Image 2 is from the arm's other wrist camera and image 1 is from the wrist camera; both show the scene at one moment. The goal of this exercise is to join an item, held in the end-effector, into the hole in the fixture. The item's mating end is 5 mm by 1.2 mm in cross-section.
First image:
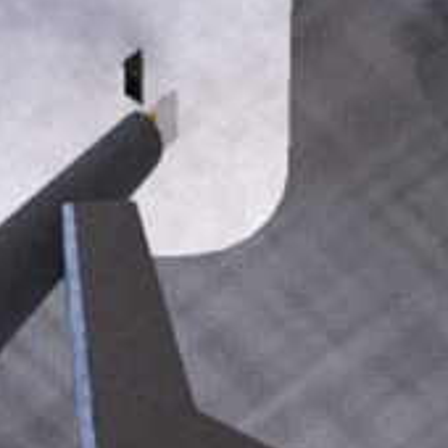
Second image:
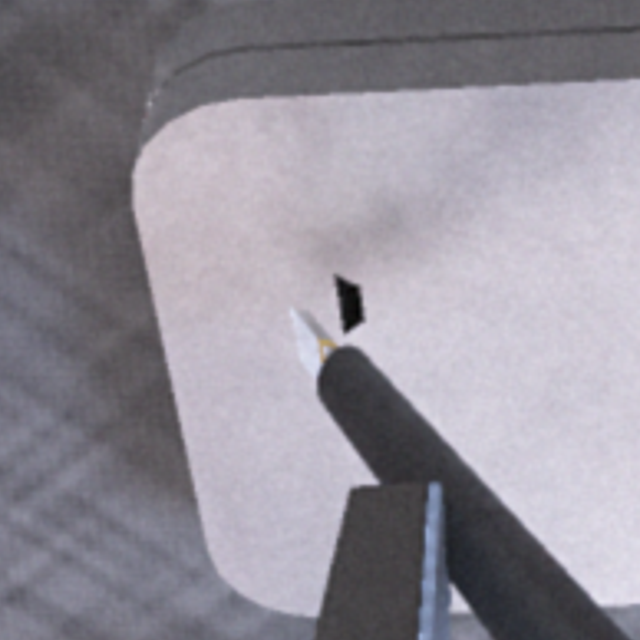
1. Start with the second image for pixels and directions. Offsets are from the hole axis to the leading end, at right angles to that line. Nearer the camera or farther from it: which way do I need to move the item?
Farther from it.
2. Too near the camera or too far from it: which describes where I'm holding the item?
Too near the camera.
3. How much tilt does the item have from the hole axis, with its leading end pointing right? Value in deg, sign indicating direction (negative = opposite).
-30.3
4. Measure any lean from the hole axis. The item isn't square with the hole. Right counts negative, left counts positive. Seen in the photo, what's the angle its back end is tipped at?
-30.3°
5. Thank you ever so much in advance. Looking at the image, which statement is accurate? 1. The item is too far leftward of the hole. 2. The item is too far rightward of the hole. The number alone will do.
1
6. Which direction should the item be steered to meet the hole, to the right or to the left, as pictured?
It should be steered to the right.
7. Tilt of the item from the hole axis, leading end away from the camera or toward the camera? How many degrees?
7.0 deg away
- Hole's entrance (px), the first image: (133, 77)
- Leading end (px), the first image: (171, 111)
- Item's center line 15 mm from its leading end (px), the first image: (94, 189)
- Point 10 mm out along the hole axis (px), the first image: (143, 129)
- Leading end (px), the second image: (302, 329)
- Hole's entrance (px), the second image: (350, 304)
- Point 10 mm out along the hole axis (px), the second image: (343, 402)
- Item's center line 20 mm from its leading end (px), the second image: (442, 500)
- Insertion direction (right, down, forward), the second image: [-0.01, -0.63, 0.77]
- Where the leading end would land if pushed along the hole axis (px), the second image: (306, 291)
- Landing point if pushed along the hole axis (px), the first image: (166, 90)
